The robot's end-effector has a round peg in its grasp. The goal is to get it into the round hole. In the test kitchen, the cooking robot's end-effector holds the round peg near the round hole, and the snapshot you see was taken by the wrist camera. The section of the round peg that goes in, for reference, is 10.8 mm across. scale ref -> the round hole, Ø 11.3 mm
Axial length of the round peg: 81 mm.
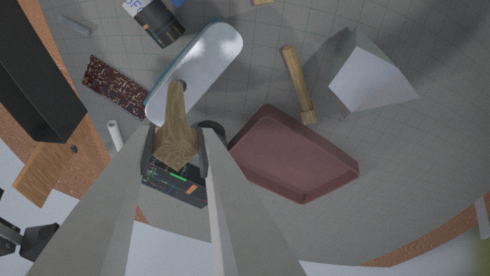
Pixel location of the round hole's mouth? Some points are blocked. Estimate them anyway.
(179, 86)

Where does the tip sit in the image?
(175, 87)

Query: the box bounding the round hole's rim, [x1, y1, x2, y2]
[171, 79, 186, 93]

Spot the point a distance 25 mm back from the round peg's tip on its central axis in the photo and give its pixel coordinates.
(175, 100)

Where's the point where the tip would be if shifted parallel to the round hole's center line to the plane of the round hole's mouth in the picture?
(175, 83)

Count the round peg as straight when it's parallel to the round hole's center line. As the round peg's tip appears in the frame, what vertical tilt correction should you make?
Tip tilted down

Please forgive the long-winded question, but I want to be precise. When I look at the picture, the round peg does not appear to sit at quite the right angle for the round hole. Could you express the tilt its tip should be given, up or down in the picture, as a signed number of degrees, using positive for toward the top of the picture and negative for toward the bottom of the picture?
-3°

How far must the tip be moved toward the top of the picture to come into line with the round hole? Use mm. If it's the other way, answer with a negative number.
-2

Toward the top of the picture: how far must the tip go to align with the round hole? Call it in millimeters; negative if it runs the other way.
-2
